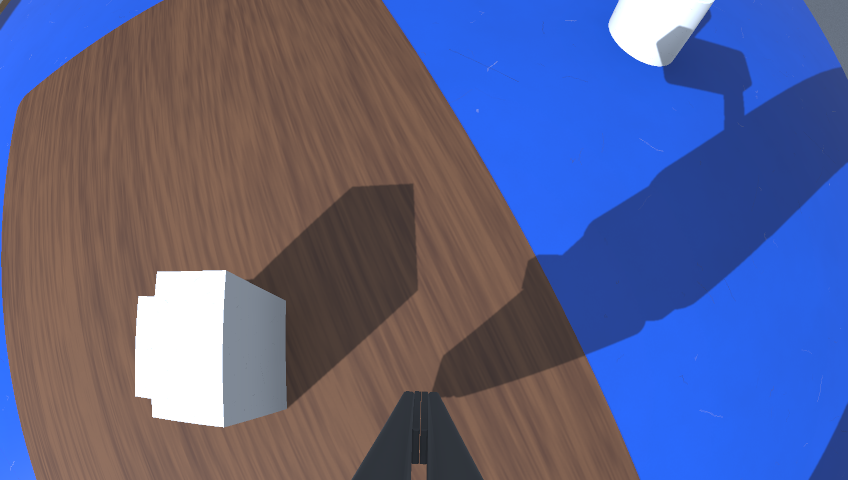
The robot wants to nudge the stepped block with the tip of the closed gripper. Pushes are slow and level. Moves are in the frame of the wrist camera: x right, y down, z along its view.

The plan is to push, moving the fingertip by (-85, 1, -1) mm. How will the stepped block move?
It slides, and turns clockwise by about 50° (seen from above).
